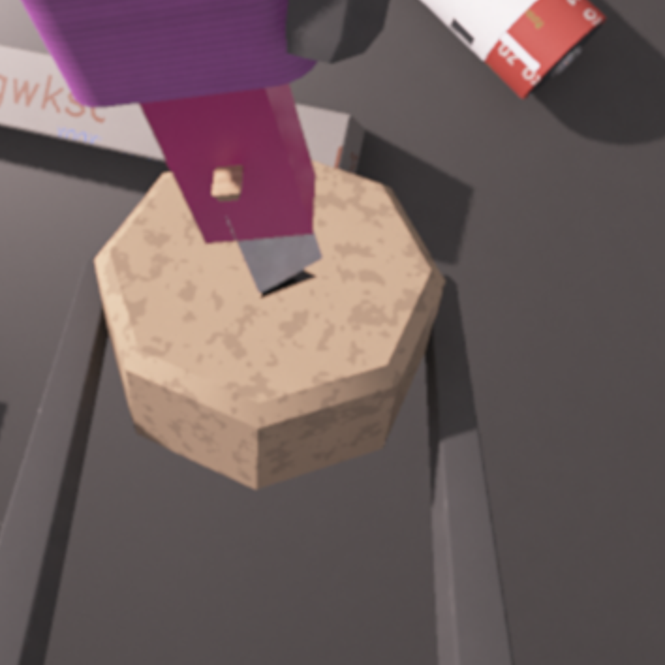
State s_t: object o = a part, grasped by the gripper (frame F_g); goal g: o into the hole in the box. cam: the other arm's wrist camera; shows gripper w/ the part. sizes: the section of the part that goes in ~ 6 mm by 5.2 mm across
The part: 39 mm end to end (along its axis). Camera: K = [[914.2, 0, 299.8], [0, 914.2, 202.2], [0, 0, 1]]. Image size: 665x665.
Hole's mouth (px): x=281, y=274
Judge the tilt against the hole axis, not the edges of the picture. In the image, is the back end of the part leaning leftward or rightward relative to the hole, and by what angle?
Leftward, 14.6°
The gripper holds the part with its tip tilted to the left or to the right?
The tip is tilted to the right.
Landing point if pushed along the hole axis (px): x=274, y=412
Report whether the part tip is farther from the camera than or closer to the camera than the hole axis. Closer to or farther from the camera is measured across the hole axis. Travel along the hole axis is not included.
Closer
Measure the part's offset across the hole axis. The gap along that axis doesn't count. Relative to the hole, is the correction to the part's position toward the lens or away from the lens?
Away from the lens
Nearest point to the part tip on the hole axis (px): x=288, y=117
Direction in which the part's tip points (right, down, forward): [0.21, 0.63, 0.75]
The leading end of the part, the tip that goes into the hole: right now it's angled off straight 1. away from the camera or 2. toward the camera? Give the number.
1
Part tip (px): x=282, y=262
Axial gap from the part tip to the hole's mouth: 24 mm
